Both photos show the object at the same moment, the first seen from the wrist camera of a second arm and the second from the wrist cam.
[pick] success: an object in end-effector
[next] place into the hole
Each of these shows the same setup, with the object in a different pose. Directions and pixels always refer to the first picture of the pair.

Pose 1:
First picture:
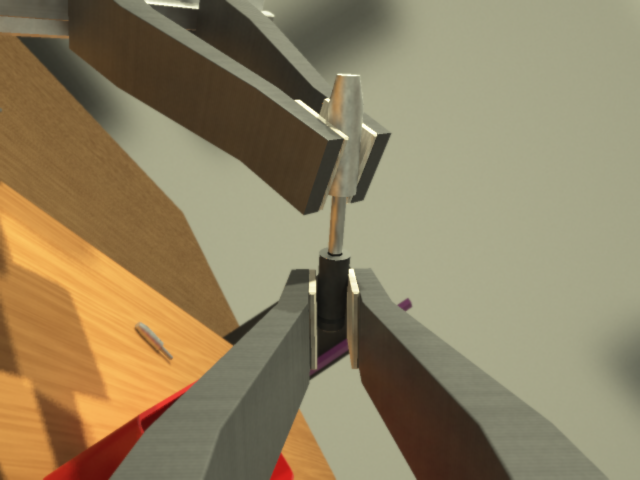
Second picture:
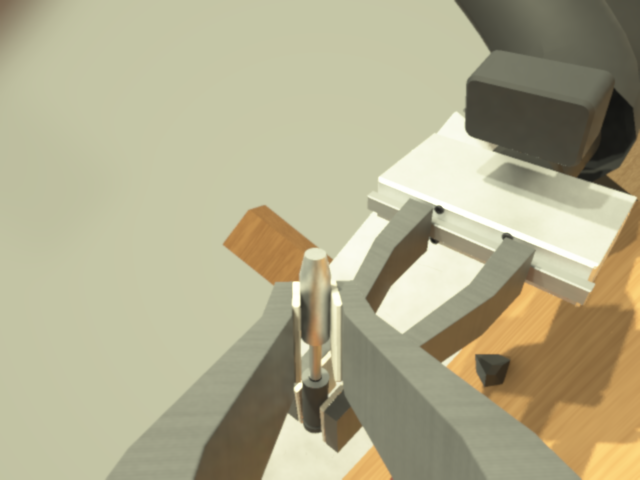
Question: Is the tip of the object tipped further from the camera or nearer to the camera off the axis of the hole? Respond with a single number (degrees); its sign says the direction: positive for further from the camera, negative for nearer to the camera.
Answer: 0.0
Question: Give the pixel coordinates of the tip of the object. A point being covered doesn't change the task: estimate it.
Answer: x=335, y=253

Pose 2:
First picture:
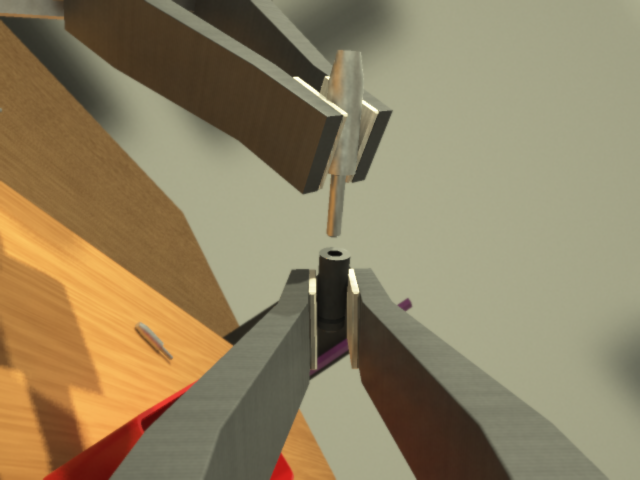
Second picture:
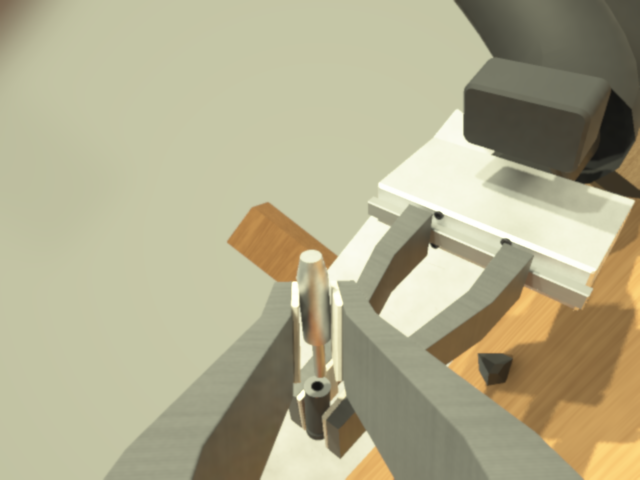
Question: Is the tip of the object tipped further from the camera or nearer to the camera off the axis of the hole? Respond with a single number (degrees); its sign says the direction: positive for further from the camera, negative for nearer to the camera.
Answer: -3.0
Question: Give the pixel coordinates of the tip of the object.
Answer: x=333, y=235

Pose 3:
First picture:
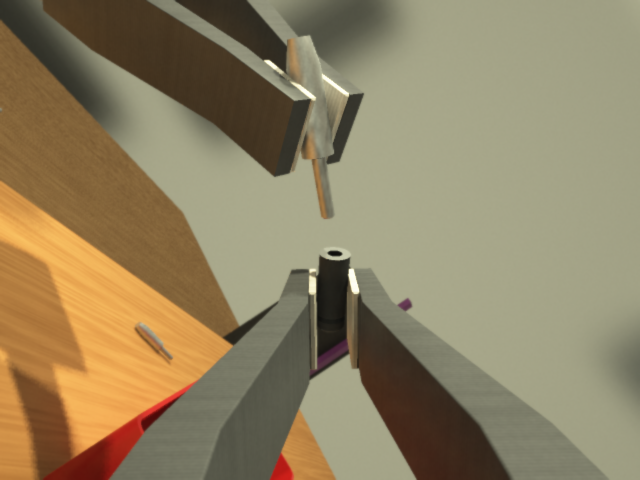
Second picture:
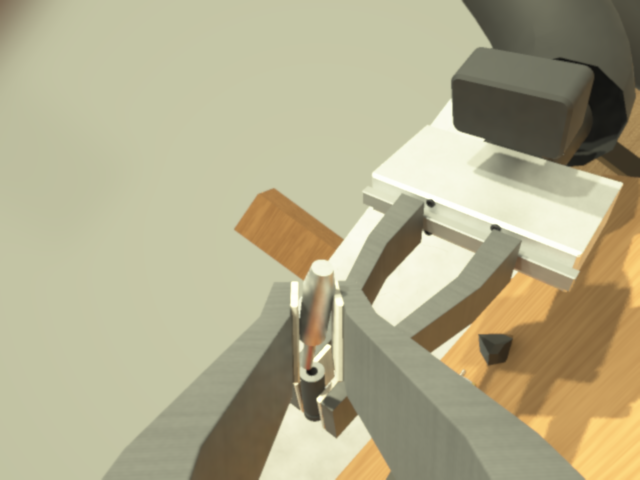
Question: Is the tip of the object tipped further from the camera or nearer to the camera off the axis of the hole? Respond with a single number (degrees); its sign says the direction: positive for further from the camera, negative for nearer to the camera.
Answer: -0.8
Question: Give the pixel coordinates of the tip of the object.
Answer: x=328, y=217
